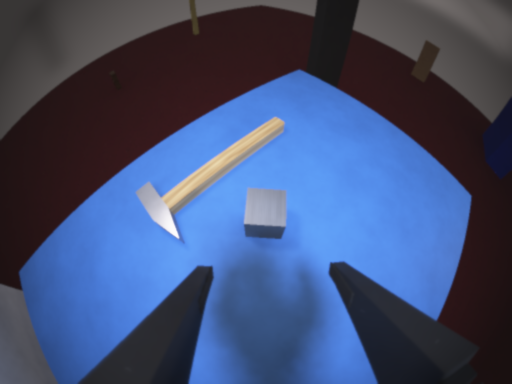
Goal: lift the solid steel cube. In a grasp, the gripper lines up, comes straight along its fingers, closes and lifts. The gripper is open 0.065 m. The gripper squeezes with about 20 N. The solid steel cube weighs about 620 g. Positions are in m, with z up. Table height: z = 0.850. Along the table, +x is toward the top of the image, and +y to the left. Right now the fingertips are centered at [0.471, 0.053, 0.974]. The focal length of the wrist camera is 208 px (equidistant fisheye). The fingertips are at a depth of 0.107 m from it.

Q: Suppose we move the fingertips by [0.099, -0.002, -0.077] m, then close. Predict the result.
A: The fingers miss it, and close on air.

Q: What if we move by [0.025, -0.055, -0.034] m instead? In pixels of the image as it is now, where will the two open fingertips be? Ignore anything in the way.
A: [298, 244] and [372, 238]

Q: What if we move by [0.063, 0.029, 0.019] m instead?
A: [171, 159] and [276, 156]
